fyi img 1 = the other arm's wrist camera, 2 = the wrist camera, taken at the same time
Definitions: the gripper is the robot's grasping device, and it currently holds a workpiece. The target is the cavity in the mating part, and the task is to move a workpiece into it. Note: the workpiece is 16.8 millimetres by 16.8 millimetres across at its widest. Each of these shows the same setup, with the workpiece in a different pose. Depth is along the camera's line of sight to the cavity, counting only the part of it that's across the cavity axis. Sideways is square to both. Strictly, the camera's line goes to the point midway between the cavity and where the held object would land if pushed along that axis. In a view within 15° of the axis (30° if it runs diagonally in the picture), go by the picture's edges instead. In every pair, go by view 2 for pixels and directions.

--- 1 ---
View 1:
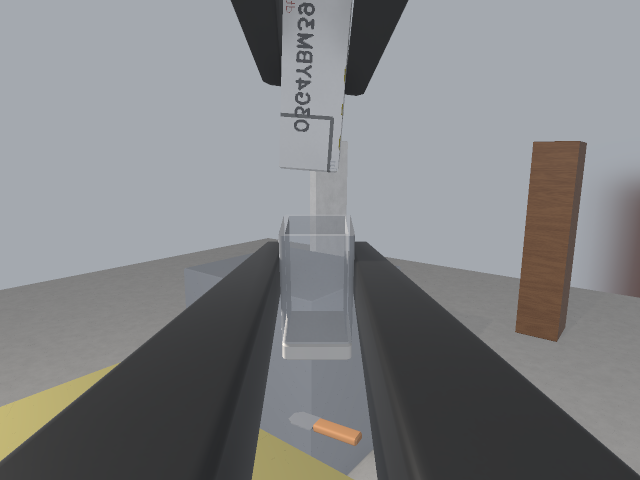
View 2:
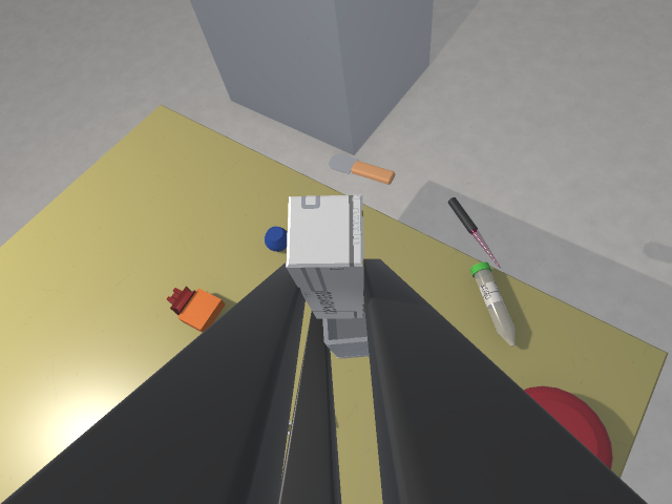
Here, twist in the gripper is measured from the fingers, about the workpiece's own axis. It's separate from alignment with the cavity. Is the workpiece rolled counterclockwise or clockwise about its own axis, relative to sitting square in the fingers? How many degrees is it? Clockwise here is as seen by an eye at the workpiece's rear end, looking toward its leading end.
0°
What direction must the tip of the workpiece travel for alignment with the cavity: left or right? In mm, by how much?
Right, 2.0 mm
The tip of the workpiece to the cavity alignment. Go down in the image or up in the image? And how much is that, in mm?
Down, 3.1 mm
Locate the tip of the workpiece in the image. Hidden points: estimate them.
(339,296)
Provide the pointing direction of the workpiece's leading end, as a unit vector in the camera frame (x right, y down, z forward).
[0.05, 0.30, 0.95]

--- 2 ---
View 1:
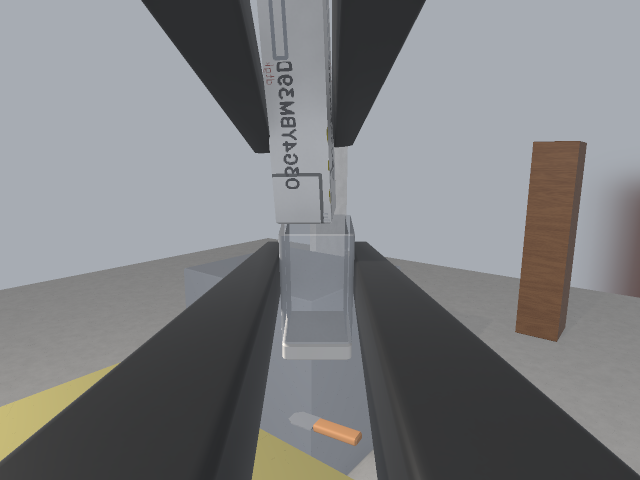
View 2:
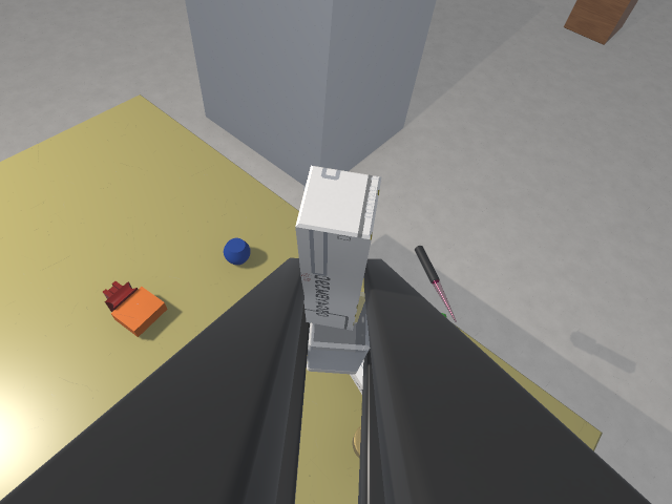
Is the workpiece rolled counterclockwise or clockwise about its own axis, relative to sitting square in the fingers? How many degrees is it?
Clockwise, 10°
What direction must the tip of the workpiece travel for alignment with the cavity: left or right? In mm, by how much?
Right, 3.6 mm
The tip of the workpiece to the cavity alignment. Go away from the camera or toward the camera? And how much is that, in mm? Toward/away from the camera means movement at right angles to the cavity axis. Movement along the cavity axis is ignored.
Toward, 3.9 mm
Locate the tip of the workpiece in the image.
(333,304)
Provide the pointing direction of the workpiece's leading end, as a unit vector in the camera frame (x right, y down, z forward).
[-0.02, 0.44, 0.90]

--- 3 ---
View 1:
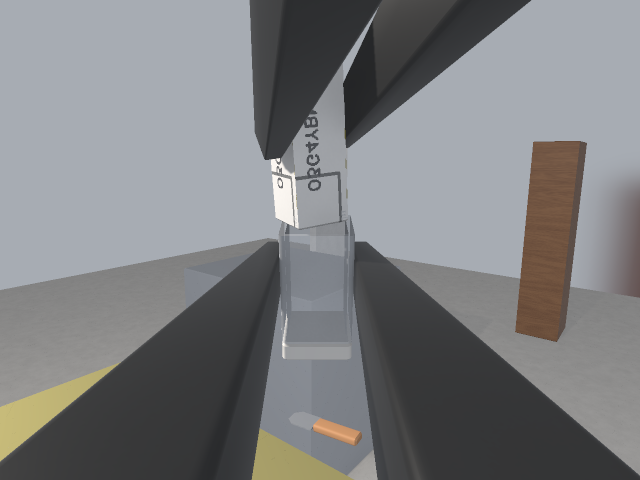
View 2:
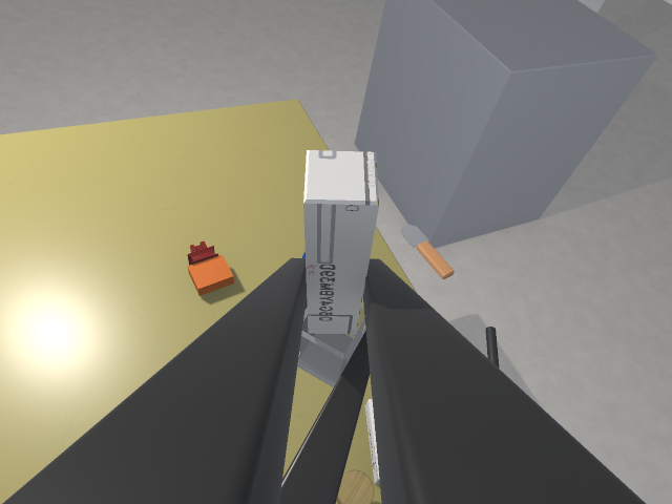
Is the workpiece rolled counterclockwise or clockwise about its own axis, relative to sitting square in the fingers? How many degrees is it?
0°
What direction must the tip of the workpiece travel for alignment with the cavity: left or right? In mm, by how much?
Right, 1.1 mm
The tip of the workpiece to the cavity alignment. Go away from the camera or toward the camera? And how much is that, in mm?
Toward, 2.2 mm
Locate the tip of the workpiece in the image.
(332,313)
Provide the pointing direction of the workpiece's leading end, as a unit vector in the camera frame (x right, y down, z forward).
[-0.04, 0.56, 0.83]

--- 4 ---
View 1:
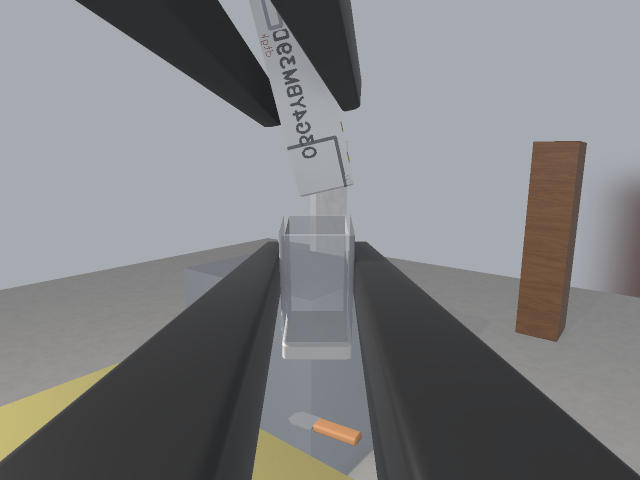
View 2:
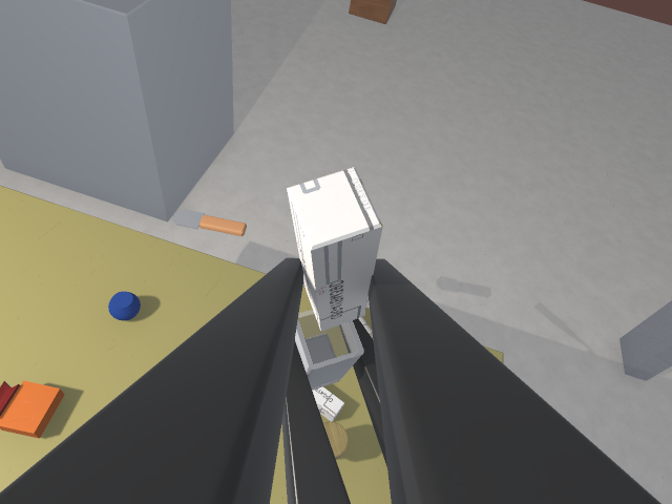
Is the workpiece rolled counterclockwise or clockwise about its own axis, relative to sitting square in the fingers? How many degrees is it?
Counterclockwise, 21°
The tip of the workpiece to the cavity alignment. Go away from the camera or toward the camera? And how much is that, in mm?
Toward, 7.3 mm
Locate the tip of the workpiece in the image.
(334,303)
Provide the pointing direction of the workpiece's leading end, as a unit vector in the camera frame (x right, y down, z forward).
[0.00, 0.41, 0.91]
